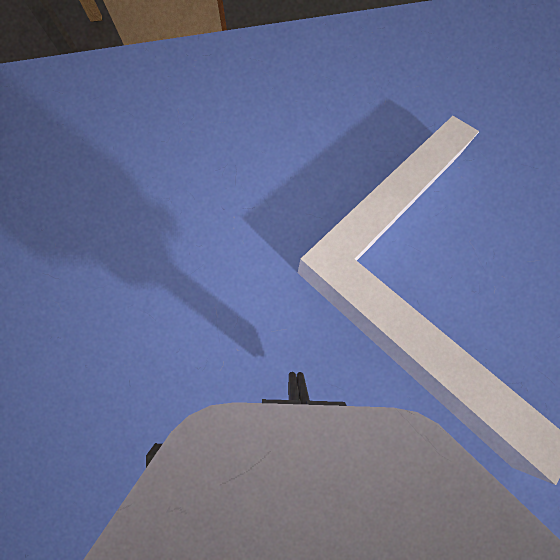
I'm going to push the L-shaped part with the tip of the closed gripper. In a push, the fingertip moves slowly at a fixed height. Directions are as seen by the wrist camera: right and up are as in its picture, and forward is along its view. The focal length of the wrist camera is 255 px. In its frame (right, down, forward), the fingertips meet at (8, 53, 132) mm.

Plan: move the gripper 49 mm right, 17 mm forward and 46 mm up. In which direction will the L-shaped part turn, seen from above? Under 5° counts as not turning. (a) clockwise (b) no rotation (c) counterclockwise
b

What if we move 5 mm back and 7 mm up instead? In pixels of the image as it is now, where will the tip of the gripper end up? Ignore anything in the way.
(296, 373)
